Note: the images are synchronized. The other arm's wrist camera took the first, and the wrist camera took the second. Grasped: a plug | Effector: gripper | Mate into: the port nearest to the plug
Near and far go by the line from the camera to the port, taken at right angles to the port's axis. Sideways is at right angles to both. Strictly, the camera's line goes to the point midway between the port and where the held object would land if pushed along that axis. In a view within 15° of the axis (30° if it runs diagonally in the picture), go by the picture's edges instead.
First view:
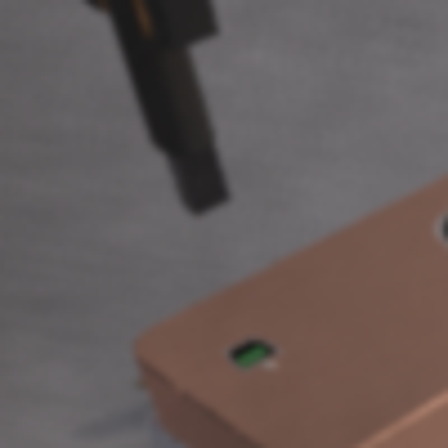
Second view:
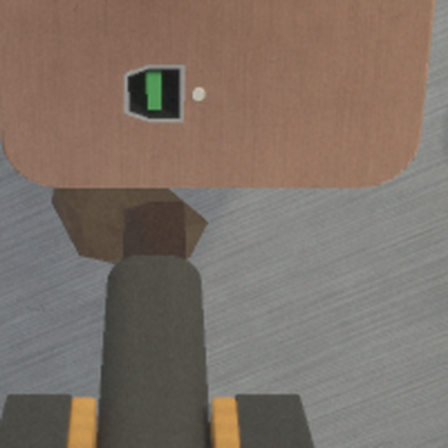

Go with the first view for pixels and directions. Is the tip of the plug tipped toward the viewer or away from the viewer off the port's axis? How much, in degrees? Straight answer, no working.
0°
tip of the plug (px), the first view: (203, 202)
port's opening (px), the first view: (250, 352)
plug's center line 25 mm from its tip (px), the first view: (163, 73)
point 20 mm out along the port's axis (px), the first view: (224, 269)
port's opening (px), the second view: (154, 93)
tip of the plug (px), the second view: (154, 227)
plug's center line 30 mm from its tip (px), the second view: (153, 407)
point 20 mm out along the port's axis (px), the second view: (154, 163)
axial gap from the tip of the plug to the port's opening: 34.8 mm
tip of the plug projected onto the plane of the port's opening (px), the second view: (154, 94)
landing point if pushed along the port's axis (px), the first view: (250, 353)
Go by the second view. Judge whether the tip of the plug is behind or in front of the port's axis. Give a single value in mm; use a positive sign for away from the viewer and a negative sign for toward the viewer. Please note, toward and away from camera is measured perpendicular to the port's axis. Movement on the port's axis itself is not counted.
0.1
